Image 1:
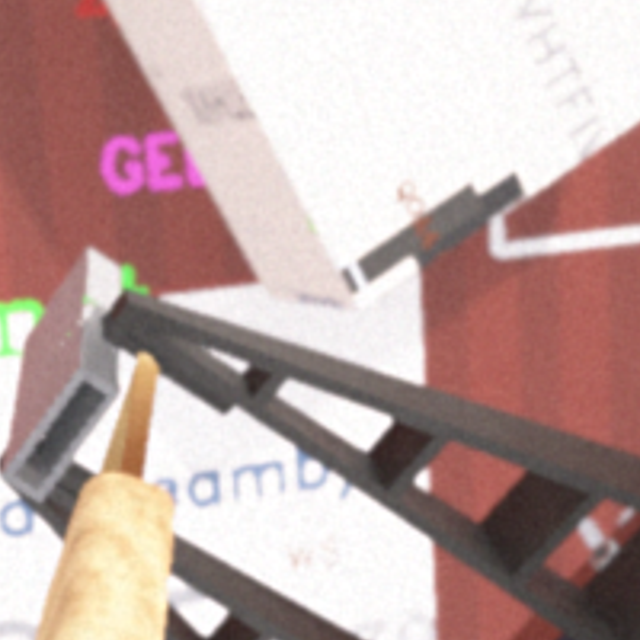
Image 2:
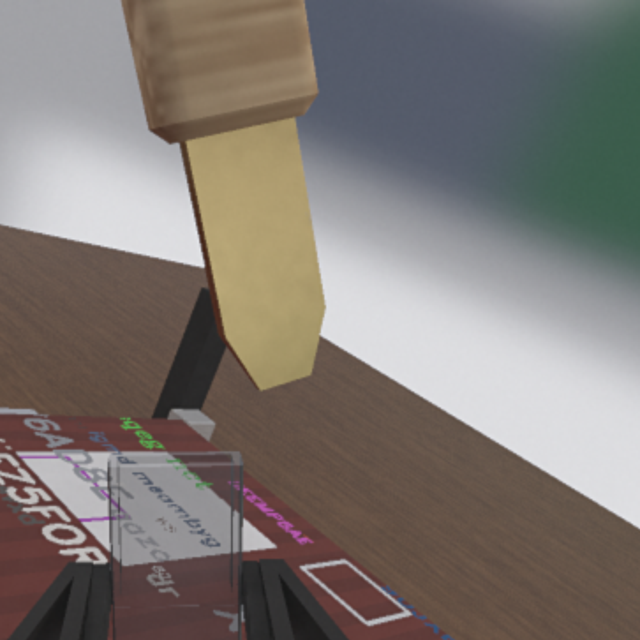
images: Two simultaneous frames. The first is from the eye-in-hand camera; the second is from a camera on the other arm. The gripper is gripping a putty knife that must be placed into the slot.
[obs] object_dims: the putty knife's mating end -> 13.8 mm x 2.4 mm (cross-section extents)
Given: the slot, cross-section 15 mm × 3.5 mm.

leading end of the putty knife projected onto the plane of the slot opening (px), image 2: [282, 459]
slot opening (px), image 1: [60, 435]
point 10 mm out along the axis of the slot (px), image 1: [57, 469]
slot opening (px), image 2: [175, 459]
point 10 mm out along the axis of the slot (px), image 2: [174, 384]
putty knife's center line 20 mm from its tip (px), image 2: [254, 224]
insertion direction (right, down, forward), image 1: [-0.01, -0.47, 0.88]
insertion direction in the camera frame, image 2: [0.00, 0.96, 0.27]
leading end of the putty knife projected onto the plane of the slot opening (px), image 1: [134, 349]
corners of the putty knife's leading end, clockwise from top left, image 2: [256, 389], [306, 373], [310, 374], [260, 390]
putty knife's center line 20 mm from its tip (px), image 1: [119, 483]
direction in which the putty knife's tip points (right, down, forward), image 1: [0.08, -0.63, 0.77]
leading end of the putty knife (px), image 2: [284, 381]
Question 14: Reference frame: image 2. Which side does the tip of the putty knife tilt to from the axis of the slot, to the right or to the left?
right
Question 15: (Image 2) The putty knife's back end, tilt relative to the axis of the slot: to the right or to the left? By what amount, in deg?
left, 11.6 degrees
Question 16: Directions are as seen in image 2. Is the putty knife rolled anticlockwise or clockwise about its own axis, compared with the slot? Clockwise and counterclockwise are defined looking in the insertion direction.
anticlockwise
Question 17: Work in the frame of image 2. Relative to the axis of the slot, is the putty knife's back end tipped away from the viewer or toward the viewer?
toward
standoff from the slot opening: 10.4 mm
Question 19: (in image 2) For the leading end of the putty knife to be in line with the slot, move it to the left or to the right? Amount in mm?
left, 13.9 mm
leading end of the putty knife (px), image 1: [135, 380]
